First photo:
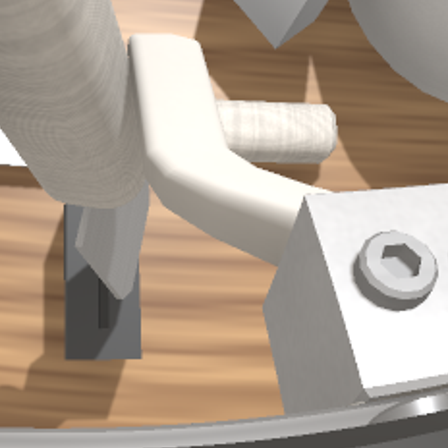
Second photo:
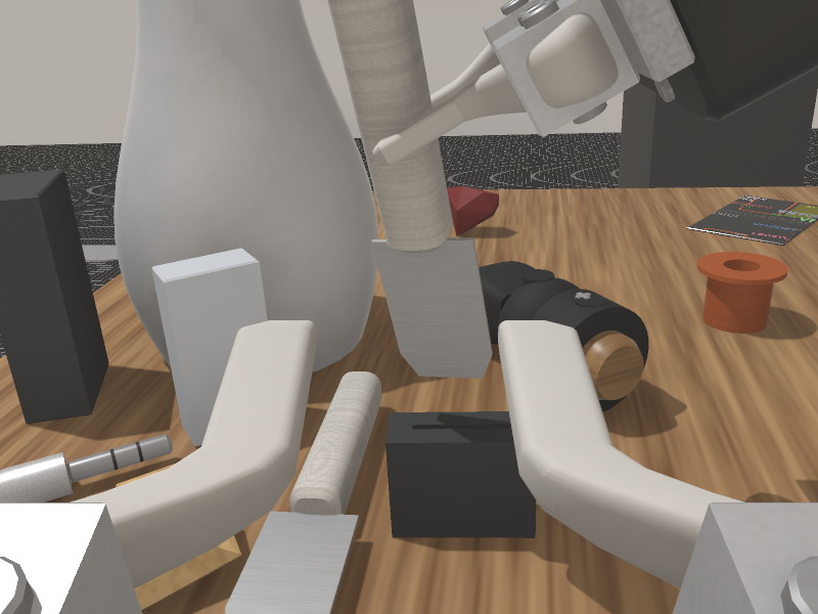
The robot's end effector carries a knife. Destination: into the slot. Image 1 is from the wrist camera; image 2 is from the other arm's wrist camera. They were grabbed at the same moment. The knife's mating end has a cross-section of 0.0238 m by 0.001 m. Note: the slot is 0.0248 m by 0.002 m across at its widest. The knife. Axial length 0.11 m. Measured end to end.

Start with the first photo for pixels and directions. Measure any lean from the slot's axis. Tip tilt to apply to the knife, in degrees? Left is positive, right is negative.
+14.0°

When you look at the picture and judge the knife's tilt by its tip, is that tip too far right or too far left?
The tip is too far right.

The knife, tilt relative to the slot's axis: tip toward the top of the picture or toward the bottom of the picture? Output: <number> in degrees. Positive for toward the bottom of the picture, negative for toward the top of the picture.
7.3

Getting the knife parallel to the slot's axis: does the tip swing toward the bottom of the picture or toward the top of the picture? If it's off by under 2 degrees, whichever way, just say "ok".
up

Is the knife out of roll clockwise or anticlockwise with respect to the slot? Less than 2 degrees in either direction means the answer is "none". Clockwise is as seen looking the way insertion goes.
clockwise

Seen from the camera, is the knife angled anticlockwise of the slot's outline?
No

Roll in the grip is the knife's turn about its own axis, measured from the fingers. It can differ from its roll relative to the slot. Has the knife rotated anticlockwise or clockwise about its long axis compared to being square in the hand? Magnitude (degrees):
14.0 degrees clockwise

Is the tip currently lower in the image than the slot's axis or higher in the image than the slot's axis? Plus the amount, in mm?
2.4 mm higher

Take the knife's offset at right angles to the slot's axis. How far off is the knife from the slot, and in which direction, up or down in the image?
2.4 mm up

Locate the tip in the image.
(139, 247)

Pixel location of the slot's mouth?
(103, 267)

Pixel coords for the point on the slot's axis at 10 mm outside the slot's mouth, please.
(106, 261)

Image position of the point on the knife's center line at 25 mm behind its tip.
(118, 203)

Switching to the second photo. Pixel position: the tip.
(450, 376)

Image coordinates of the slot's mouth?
(460, 426)

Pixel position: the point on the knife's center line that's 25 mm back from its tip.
(434, 299)

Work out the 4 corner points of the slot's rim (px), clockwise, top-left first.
(412, 424), (509, 424), (509, 428), (412, 429)

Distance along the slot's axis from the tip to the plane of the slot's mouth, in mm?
11.2 mm

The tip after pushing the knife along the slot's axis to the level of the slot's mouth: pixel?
(451, 414)

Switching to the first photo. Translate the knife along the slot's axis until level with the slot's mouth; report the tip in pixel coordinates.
(133, 255)
